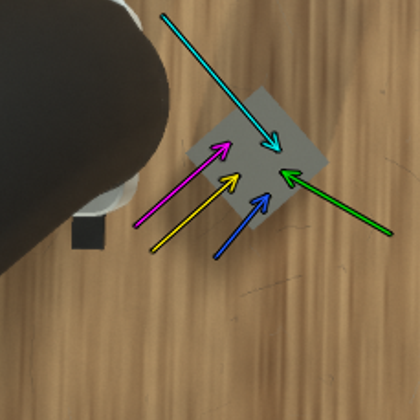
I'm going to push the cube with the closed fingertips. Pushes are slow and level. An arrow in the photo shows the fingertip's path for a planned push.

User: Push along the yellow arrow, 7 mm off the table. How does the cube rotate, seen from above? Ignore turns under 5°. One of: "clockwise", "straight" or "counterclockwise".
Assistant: straight
